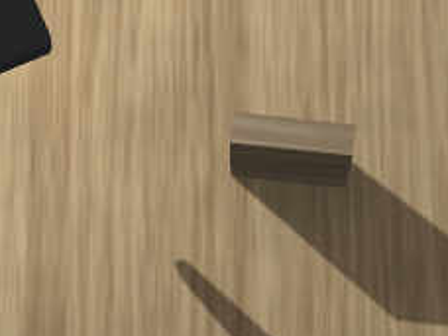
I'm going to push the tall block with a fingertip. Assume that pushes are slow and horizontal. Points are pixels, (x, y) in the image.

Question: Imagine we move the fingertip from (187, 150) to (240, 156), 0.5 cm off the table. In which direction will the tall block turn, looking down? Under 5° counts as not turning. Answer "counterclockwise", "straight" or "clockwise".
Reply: straight
